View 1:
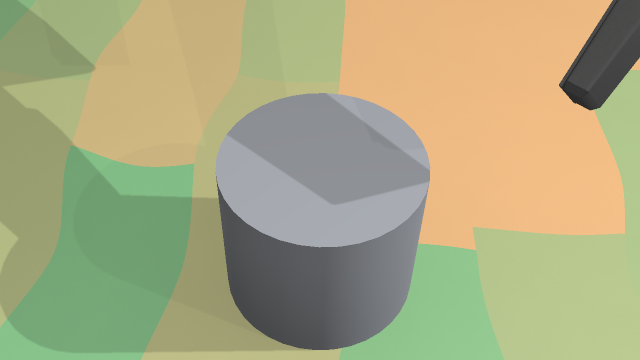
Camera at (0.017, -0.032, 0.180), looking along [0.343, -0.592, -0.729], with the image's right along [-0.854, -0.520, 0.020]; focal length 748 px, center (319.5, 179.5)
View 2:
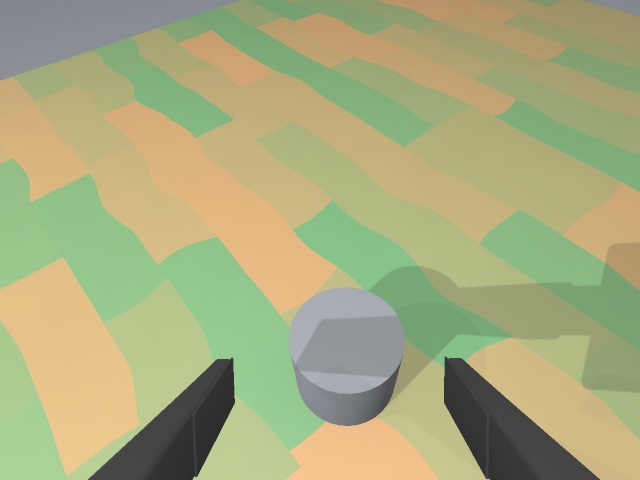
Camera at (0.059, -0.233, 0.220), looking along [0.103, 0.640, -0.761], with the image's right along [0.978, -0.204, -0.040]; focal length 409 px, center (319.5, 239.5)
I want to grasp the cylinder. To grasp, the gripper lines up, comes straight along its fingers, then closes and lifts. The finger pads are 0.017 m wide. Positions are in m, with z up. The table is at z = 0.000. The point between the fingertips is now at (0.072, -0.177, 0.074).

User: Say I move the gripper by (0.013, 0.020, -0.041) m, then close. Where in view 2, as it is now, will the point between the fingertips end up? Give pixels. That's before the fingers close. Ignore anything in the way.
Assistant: (354, 367)

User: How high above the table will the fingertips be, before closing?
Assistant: 0.033 m

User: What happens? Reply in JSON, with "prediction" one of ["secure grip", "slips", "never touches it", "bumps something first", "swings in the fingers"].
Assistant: {"prediction": "secure grip"}

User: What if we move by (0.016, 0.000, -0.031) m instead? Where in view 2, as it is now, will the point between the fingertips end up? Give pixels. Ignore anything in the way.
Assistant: (375, 400)

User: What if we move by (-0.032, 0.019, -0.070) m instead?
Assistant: (269, 410)

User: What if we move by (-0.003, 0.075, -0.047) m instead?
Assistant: (303, 286)

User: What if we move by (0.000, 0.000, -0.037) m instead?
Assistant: (338, 413)

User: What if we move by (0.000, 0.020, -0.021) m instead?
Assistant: (327, 354)

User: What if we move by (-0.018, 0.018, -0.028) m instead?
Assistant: (287, 373)

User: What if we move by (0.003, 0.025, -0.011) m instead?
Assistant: (330, 331)
